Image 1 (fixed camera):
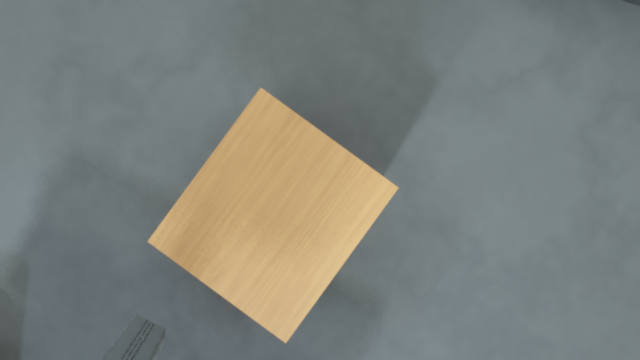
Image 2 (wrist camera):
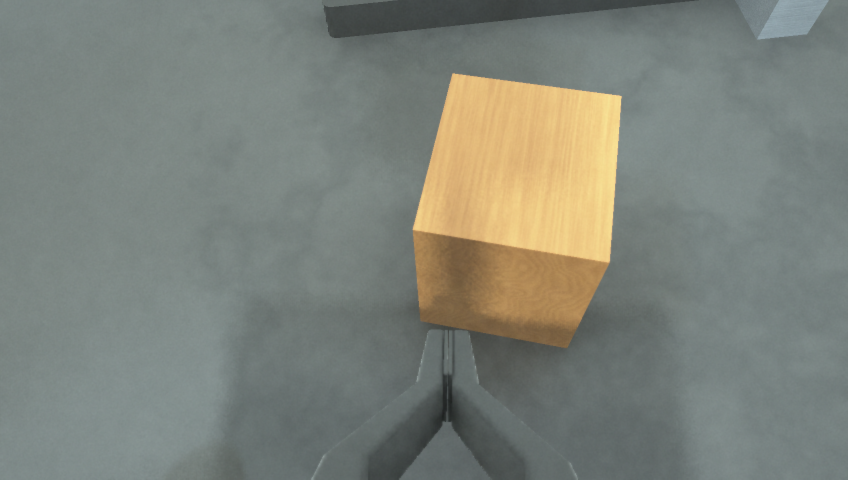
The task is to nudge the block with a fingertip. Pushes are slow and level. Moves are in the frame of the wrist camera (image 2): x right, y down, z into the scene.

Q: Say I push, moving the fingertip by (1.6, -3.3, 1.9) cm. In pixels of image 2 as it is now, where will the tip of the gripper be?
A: (497, 233)

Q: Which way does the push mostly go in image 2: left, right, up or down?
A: up

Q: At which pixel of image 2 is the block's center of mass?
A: (512, 217)

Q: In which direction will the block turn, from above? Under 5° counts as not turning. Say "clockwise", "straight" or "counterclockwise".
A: straight
